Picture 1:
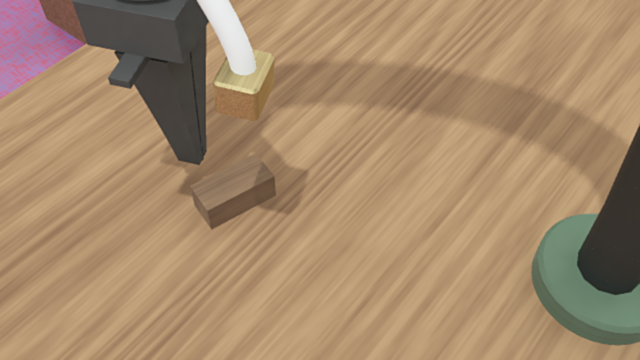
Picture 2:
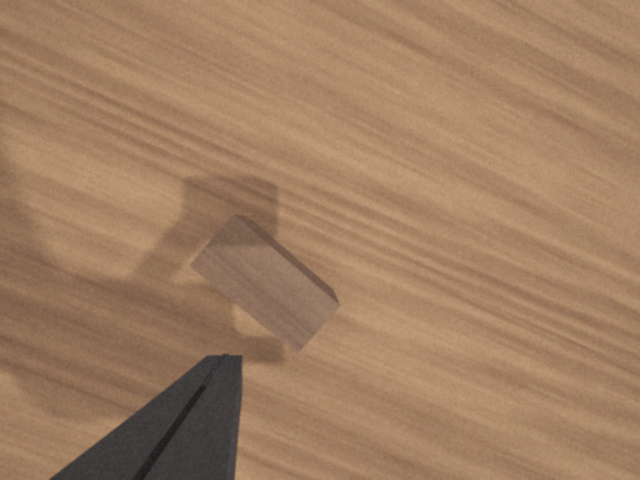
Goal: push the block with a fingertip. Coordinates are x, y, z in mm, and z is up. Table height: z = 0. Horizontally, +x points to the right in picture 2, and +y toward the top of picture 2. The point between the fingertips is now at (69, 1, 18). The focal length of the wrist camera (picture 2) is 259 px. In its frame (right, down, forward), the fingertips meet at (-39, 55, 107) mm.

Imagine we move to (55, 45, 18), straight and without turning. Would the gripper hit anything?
Yes

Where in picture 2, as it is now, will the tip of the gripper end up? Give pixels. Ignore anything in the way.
(189, 267)

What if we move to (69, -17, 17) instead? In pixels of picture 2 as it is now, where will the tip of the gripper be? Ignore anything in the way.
(227, 413)
